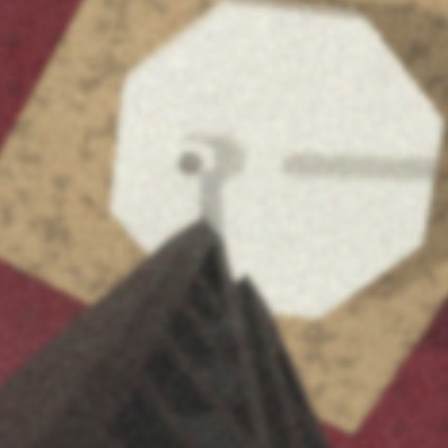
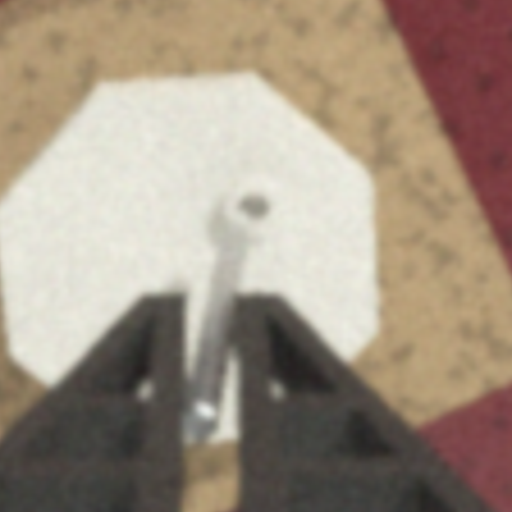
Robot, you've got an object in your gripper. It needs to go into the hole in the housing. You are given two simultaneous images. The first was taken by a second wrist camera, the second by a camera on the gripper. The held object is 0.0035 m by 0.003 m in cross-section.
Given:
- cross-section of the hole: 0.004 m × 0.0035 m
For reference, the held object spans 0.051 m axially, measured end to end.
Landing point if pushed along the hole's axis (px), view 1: [210, 169]
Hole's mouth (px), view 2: [253, 207]
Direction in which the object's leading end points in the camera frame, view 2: [0.09, -0.21, 0.97]
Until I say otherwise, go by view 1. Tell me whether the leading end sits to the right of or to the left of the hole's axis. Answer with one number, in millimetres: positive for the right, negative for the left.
2.7
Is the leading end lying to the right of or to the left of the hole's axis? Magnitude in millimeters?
2.7 mm right
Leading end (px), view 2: [235, 233]
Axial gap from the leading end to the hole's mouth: 4.1 mm
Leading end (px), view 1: [209, 179]
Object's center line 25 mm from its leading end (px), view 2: [220, 312]
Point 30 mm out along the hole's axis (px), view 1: [185, 241]
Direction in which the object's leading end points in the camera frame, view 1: [-0.01, -0.30, 0.95]
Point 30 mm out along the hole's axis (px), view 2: [262, 304]
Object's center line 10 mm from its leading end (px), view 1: [211, 208]
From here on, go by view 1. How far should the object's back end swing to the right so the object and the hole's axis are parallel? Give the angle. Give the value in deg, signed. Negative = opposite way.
-1.5
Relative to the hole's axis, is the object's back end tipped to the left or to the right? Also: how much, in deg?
1.5° right
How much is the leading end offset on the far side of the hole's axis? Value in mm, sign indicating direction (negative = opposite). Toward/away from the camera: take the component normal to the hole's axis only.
0.7
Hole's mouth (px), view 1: [190, 164]
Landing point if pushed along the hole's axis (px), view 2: [234, 222]
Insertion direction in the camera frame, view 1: [0.02, -0.23, 0.97]
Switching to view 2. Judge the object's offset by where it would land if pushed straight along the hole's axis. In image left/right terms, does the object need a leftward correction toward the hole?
No
